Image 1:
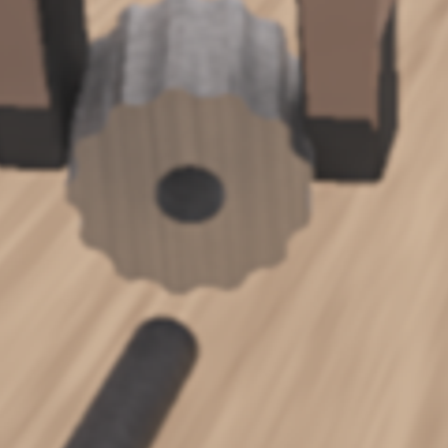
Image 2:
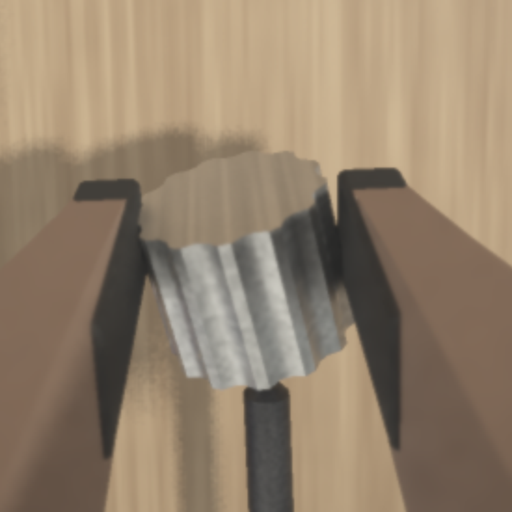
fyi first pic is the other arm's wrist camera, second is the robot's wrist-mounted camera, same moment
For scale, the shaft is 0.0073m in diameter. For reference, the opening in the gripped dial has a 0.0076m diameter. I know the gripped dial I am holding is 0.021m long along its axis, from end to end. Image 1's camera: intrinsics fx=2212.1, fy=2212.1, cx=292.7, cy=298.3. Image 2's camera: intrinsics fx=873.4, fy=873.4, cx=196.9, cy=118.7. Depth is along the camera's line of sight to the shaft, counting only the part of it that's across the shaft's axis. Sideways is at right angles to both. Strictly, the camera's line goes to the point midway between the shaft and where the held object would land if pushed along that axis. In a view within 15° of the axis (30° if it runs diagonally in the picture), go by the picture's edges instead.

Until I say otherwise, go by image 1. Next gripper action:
Tilt the gripped dial's back end 16 deg to the right and 5 deg further from the camera, pivoting on its leading end. Shift the gripped dial 6.0 mm to the right and 9.2 mm further from the camera. Then push it straight on.
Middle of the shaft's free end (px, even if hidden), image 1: x=168, y=342
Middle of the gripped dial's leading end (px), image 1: x=190, y=195
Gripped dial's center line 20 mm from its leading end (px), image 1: x=193, y=97
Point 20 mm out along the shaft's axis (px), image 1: x=211, y=267
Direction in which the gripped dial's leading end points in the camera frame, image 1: [0.02, 0.59, -0.81]
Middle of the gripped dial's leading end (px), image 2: x=262, y=327
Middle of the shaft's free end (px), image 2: x=265, y=383
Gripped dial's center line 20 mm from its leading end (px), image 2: x=229, y=203
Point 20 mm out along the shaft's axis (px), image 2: x=260, y=258
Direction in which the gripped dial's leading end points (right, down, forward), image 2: [0.25, 0.91, 0.35]
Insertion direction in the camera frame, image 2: [0.05, 0.99, 0.15]
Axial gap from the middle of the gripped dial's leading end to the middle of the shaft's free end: 13.5 mm
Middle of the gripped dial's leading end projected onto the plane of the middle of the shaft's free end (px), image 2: x=266, y=418
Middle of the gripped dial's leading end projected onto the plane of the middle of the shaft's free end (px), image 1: x=159, y=242
